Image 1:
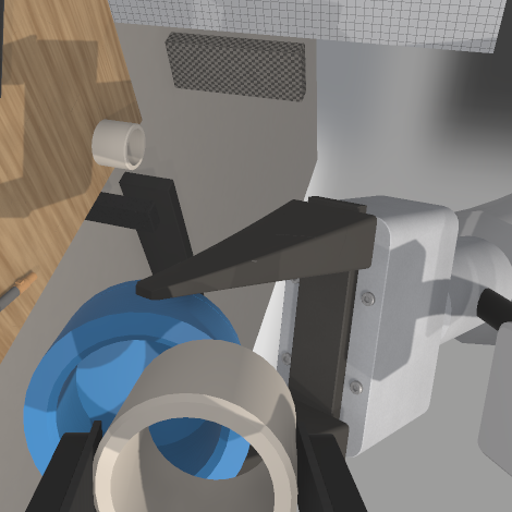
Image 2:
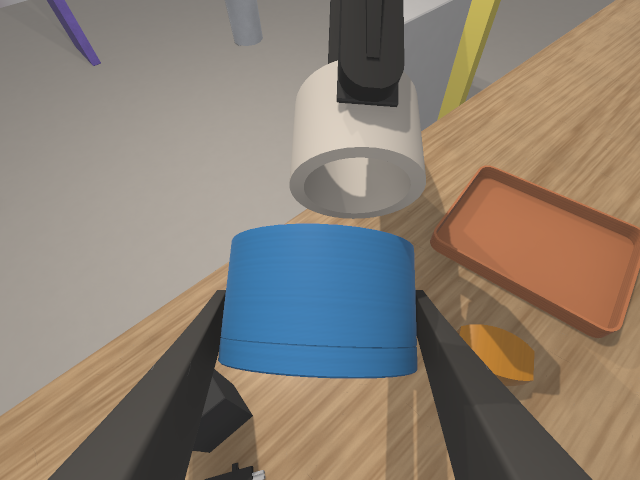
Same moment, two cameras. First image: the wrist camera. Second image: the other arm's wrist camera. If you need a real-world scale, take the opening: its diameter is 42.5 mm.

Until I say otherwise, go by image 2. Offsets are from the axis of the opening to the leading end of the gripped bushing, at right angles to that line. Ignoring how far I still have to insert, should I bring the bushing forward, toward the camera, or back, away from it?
I should bring it back.

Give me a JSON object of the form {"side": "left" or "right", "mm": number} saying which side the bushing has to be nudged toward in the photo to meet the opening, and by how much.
{"side": "left", "mm": 10}

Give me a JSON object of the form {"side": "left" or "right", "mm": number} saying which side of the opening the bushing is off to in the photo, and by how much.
{"side": "right", "mm": 10}

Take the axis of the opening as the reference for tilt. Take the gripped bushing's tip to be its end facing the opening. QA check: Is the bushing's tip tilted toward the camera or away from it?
The tip is tilted 7.5° toward the camera.

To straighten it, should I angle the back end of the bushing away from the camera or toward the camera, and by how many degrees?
Toward the camera, 7.5 degrees
